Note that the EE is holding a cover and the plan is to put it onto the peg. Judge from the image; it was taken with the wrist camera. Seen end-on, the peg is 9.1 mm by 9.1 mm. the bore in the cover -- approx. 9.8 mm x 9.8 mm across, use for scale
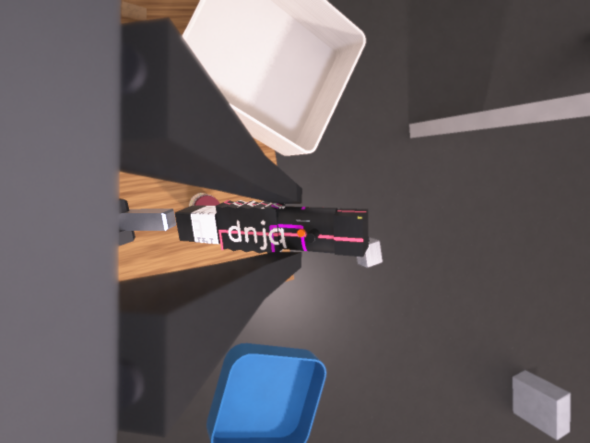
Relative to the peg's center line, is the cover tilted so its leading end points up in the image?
yes
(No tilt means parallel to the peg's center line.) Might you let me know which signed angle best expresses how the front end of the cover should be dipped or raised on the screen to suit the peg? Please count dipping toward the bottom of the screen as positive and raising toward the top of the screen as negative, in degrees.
+3°
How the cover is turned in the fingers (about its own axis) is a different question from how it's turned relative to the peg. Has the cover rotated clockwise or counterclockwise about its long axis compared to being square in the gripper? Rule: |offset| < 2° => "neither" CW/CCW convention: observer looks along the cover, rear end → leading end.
counterclockwise
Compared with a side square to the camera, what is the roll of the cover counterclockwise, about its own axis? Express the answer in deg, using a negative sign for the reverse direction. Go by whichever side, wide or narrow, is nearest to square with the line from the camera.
19
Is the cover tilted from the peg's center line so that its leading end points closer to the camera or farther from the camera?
farther
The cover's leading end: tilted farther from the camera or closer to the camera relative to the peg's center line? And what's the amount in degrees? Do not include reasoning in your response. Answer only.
farther, 3°
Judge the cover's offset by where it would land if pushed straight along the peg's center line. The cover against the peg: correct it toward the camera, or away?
toward the camera
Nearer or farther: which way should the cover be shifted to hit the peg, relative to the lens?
Nearer
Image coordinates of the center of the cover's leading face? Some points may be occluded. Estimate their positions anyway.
[186, 222]
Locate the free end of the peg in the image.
[170, 219]
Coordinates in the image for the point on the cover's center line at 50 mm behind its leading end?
[278, 227]
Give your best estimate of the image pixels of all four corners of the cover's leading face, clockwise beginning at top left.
[174, 212], [193, 204], [197, 231], [179, 241]
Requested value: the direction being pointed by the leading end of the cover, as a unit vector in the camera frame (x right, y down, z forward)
[-0.93, -0.05, 0.37]
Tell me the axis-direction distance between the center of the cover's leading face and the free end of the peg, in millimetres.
8.1 mm
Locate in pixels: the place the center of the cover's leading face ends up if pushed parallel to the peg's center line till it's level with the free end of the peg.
[172, 222]
